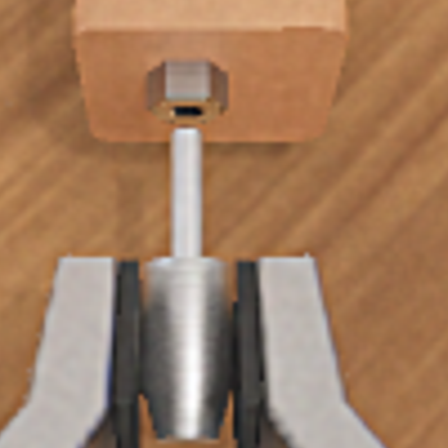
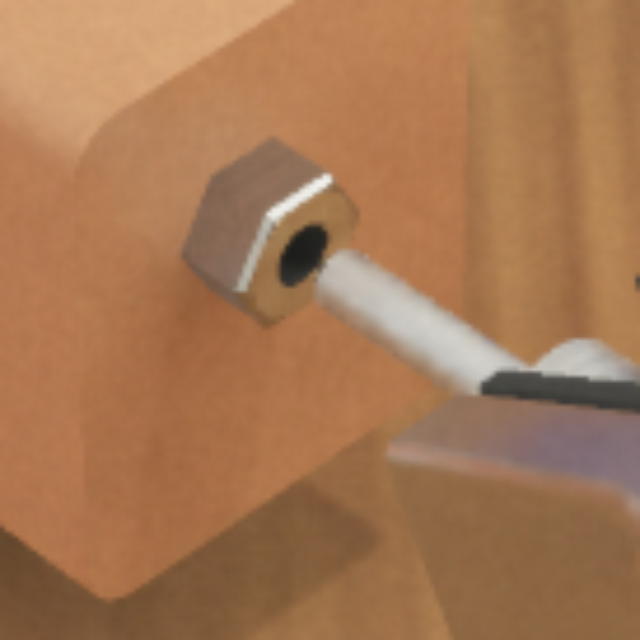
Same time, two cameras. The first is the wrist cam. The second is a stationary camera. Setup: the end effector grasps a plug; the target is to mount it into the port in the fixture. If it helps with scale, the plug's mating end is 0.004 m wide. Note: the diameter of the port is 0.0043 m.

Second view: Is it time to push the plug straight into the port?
Yes. It's lined up and straight, so slide it straight in.
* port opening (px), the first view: (187, 111)
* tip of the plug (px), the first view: (187, 129)
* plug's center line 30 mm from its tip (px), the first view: (187, 365)
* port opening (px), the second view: (302, 254)
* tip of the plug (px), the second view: (331, 273)
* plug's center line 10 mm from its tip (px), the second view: (451, 354)
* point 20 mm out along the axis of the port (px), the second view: (544, 416)
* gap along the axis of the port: 2 mm
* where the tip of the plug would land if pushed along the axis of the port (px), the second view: (303, 254)
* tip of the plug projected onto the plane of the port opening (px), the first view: (187, 111)
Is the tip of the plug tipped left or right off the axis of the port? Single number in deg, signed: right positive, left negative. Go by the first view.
0
